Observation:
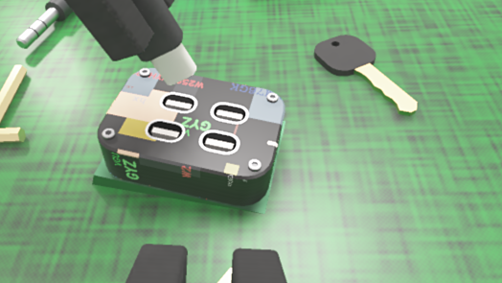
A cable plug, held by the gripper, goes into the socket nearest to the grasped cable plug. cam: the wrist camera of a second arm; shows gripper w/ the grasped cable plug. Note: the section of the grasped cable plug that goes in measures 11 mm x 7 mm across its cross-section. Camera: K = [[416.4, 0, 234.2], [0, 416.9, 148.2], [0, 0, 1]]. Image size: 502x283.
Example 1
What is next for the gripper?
Swing the cable plug's tail end 27° right and 10° towards the camera, pivoting on its tip. Roll it 18° clockwise, as seen from its tail end. Shift the cable plug 1.7 mm left and 3.8 mm away from the camera. Then push it straight in.

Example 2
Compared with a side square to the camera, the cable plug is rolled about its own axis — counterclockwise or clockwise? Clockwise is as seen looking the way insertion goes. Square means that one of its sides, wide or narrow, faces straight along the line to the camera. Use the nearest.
clockwise

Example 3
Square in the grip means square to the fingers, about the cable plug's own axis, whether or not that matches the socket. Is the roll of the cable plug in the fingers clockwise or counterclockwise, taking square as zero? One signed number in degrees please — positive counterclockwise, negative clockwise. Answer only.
18

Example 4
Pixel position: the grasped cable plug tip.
(181, 75)

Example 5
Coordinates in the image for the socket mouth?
(178, 102)

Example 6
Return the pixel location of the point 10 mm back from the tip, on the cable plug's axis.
(164, 50)

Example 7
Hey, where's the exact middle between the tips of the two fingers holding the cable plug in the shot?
(147, 25)

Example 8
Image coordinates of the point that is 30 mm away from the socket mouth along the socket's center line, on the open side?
(172, 29)

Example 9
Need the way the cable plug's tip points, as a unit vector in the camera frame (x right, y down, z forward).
[0.43, 0.65, 0.63]

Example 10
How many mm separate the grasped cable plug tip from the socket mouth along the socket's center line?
15.4 mm

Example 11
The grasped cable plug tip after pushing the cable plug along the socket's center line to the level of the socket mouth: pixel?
(183, 109)

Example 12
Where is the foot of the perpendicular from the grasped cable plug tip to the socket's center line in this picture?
(175, 68)
